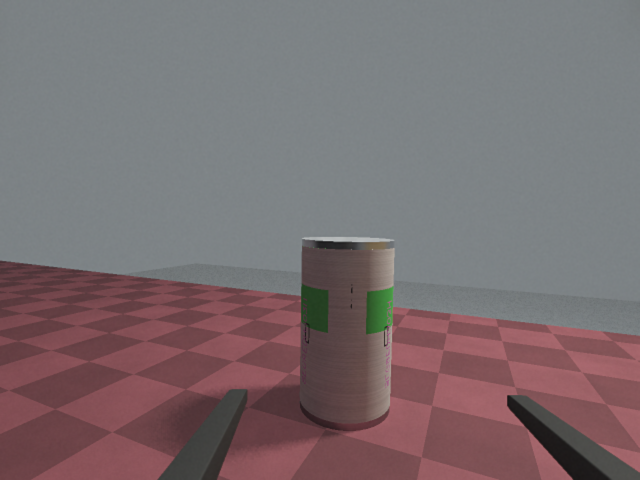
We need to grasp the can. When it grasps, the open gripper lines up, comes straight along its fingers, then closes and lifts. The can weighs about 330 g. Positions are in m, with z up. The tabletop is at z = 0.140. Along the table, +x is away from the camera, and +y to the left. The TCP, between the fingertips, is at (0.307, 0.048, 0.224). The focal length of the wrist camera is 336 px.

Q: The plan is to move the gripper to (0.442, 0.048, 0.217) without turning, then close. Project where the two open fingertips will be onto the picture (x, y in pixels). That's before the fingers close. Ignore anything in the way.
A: (289, 303) and (397, 305)

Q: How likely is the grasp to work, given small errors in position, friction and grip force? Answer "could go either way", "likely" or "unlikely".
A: could go either way

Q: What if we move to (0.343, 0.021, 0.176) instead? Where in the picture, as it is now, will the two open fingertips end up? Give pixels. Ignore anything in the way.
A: (330, 464) and (517, 468)

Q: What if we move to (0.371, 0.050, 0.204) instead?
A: (270, 365) and (426, 369)

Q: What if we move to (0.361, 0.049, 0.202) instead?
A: (269, 380) and (435, 383)

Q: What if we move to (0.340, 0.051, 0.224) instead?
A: (256, 351) and (450, 355)

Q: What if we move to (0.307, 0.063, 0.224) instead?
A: (194, 393) and (453, 399)

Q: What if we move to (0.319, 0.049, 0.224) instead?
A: (252, 375) and (483, 380)

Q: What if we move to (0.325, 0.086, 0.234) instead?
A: (146, 335) and (366, 339)
